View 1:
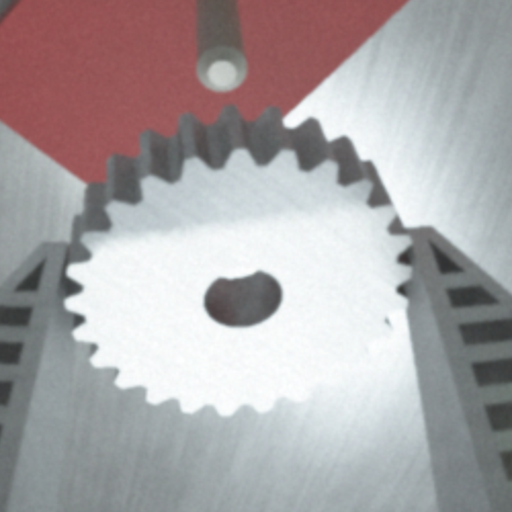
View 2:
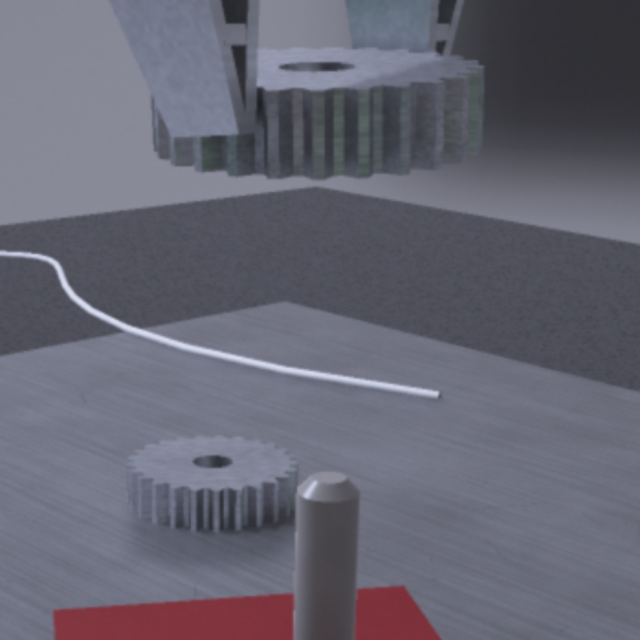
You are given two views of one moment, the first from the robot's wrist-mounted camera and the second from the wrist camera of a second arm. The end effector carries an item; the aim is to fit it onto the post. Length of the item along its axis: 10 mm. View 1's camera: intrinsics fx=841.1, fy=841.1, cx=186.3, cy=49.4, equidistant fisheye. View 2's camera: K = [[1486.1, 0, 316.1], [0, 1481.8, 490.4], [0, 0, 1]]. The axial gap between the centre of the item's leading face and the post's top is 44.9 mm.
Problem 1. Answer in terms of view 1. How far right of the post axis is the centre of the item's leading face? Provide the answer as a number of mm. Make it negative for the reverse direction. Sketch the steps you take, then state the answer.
Leading end at (234, 248), post at (222, 73)
Gap along the axis ≈ 44.9 mm
Pushed straight on, it lands at (222, 90)
Its miss has a component of 1.6 px left
Scale that way ≈ 5.71 px/mm
Offset = 1.6 / 5.71 = 0.3 mm
Answer: -0.3

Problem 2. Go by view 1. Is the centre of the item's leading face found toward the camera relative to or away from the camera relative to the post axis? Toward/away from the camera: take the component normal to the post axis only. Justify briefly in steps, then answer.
View 1: leading end at (234, 248), post at (222, 73)
View 2: leading end at (317, 147), post at (329, 477)
Let g be the gap along the axis, d the offset away from view 1's camera, and s the offset to the right in view 1
s ≈ -0.3 mm
In view 1 it looks 22.7 mm out along the axis: 0.44 g + 0.9 d = 22.7
In view 2 it looks 42.9 mm out along the axis: 0.94 g + 0.16 d - 0.29 s = 42.9
Solving: g = 45.0 mm, d = 3.2 mm
Answer: Away

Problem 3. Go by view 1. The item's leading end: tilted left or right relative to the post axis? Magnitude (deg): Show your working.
Leading end at (234, 248)
10 mm back along its center line: (243, 298)
If it were straight, that would be at (237, 298)
The difference has a component of 5.3 px right
At about 8.34 px/mm, that's 5.3 / 8.34 = 0.6 mm
Its rear end leans asin(0.6 / 10) = 3° that way, so its leading end points left
Answer: Left, 3 degrees

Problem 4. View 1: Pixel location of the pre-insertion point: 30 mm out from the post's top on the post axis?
(229, 165)

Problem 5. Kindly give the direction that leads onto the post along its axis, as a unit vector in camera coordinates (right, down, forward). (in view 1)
[0.00, -0.41, 0.91]

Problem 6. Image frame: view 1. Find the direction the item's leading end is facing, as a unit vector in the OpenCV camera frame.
[-0.06, -0.41, 0.91]

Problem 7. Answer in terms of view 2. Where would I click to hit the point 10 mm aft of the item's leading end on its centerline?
(317, 68)

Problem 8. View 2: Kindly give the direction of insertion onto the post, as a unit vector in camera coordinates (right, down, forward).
[-0.03, 0.94, 0.34]

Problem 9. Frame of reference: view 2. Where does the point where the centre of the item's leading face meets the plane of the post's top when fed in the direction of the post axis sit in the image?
(309, 472)

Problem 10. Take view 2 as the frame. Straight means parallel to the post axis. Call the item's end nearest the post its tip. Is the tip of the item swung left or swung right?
It's swung right.

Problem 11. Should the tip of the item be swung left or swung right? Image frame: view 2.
It should be swung left.
